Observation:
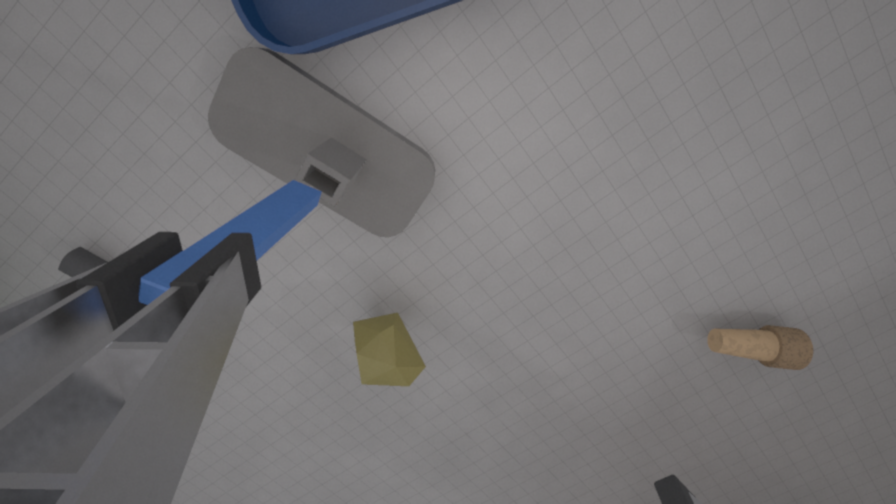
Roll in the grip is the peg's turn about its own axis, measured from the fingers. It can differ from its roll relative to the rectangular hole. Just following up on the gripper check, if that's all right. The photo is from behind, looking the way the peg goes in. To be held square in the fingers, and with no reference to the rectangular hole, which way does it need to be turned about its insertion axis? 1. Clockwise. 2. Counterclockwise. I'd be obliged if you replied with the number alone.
2
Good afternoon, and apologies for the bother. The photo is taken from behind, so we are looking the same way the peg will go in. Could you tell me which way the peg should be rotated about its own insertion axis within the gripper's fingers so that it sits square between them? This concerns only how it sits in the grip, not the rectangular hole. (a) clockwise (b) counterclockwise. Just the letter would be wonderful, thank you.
b
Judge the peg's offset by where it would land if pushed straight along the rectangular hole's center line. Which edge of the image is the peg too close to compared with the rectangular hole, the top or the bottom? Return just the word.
bottom
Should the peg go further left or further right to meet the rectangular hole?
right
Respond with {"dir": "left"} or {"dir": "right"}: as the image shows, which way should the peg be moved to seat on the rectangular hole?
{"dir": "right"}
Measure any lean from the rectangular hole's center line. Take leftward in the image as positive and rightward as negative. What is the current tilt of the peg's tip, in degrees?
-3°
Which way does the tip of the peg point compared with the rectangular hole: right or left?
Right
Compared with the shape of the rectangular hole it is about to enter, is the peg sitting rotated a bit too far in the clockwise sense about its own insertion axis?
No
